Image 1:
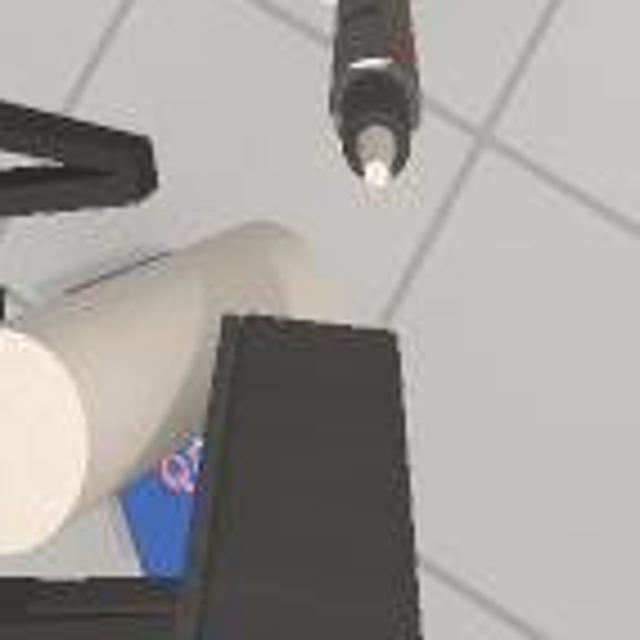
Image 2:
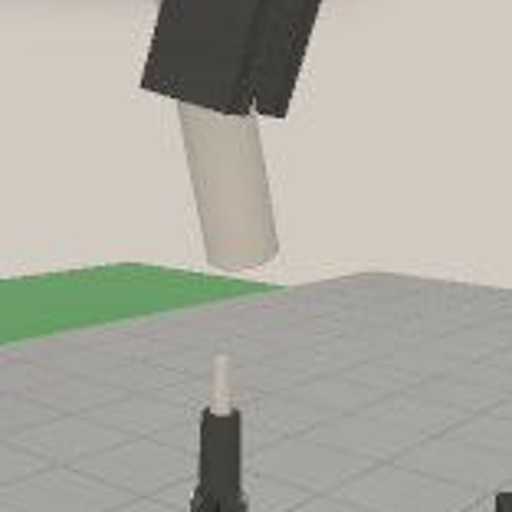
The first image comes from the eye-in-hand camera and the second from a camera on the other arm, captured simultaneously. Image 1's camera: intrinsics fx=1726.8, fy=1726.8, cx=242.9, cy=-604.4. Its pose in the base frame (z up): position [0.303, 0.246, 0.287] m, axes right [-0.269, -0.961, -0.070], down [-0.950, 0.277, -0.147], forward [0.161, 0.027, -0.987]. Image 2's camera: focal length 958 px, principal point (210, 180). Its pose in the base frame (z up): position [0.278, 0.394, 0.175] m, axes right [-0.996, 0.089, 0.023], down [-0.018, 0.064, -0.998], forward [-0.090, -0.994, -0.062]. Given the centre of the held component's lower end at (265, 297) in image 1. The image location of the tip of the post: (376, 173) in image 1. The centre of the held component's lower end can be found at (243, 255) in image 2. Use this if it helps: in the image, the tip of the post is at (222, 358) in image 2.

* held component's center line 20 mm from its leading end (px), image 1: (153, 357)
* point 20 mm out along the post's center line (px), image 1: (378, 260)
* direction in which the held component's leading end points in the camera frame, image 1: [0.35, 0.29, 0.89]
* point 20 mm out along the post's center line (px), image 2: (225, 221)
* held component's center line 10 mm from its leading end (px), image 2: (230, 187)
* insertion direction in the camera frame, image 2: [-0.02, 1.00, 0.06]
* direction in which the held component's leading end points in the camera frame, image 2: [0.18, 0.93, 0.31]
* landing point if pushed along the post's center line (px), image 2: (240, 373)
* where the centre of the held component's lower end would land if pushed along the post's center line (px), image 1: (277, 222)
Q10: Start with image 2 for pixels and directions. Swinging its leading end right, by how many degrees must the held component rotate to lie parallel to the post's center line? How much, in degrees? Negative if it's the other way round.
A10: -11.2
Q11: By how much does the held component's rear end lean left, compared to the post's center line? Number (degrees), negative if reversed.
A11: 11.2
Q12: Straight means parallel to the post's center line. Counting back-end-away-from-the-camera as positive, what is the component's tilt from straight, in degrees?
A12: -15.3 degrees
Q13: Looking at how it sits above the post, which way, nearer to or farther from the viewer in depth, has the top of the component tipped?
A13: Toward the viewer
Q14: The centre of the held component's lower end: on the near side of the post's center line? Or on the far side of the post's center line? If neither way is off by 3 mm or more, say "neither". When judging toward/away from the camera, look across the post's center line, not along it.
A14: near side
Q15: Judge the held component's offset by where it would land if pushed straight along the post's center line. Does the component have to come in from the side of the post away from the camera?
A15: No
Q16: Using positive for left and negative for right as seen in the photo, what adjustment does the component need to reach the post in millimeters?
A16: +2.6 mm
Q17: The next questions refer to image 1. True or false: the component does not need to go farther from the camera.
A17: True
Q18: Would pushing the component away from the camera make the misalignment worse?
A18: Yes
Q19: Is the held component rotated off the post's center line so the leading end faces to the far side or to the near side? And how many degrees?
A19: 7.6° to the far side
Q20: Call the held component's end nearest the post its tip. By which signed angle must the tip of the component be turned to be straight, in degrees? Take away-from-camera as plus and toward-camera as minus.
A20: -7.6°
